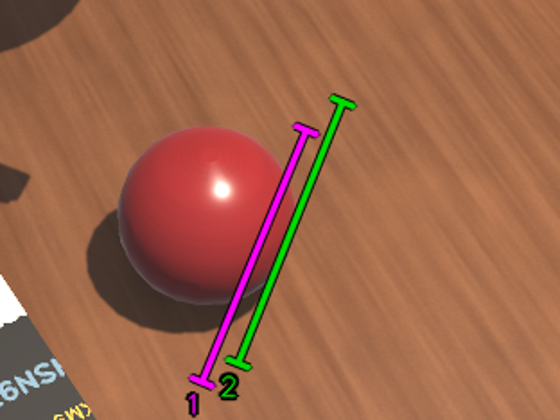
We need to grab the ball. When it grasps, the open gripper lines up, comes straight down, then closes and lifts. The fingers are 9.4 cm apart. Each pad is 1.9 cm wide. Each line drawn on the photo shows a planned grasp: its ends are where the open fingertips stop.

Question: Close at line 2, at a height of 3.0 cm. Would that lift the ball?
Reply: No
